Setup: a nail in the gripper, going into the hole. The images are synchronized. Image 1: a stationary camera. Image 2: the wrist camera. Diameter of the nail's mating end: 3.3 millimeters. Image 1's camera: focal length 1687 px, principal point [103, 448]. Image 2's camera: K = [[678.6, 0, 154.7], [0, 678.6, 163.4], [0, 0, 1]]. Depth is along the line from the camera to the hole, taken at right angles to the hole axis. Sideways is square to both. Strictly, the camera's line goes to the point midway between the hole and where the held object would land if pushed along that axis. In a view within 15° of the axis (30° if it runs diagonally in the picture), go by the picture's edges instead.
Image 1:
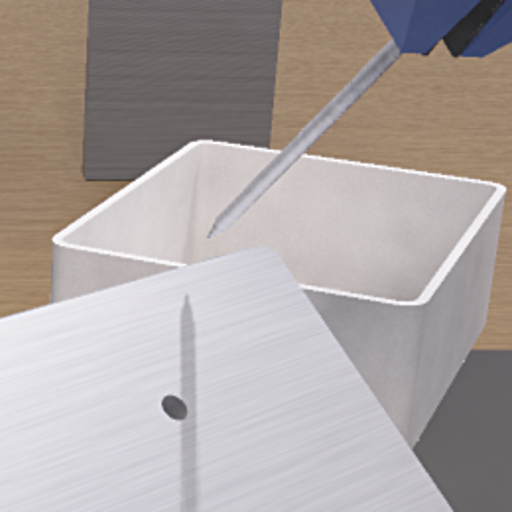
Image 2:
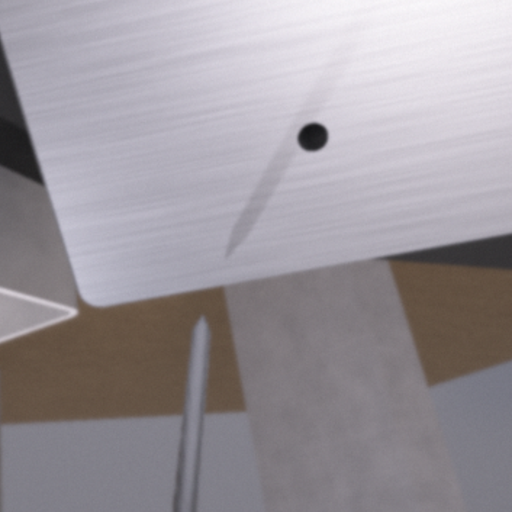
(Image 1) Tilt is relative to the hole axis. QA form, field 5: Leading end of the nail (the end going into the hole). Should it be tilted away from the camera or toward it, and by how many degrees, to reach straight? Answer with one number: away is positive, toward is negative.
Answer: 6°

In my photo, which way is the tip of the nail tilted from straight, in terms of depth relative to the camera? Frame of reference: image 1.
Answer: Toward the camera

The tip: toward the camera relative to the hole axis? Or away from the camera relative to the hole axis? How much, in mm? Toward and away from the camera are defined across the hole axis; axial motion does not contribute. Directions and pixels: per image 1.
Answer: 35 mm away

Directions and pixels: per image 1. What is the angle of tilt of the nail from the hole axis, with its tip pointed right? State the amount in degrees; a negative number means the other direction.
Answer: -4

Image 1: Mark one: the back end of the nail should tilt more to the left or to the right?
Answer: left
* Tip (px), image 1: [207, 237]
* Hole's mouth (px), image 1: [174, 407]
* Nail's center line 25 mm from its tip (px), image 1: [286, 158]
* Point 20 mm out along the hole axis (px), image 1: [229, 349]
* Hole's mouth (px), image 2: [313, 137]
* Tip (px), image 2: [202, 316]
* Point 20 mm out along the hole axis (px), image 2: [341, 184]
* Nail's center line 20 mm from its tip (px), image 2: [195, 391]
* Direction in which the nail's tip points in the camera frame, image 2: [0.12, -0.40, 0.91]
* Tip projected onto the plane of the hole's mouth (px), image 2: [200, 294]
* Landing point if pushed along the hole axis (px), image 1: [189, 259]

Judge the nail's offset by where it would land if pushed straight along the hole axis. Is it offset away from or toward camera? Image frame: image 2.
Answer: Away
